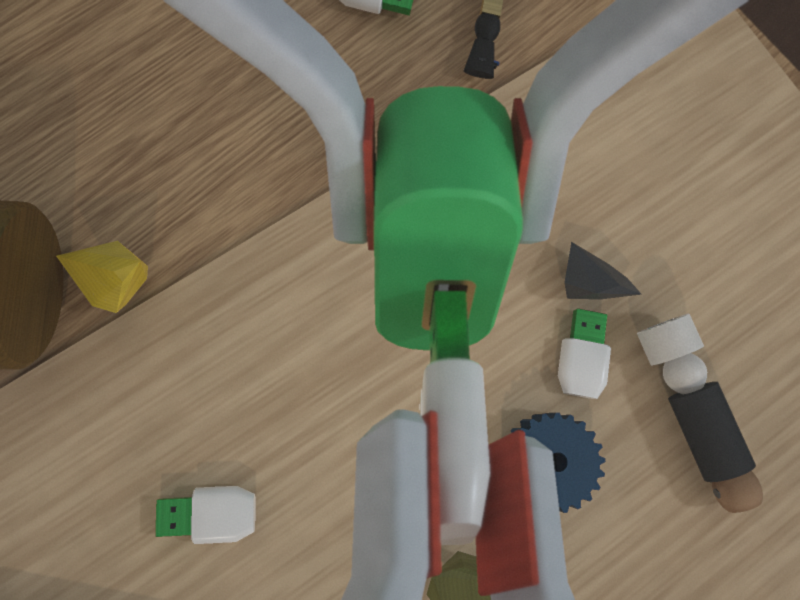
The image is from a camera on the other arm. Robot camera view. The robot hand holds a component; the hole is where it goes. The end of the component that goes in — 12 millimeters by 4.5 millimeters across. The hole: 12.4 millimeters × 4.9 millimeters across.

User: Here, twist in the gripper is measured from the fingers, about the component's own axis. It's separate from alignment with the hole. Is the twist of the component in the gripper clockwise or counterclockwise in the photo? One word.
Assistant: counterclockwise
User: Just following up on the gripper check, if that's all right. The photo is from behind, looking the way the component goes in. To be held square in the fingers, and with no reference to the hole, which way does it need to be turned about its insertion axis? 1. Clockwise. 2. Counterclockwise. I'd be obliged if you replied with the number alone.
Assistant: 1
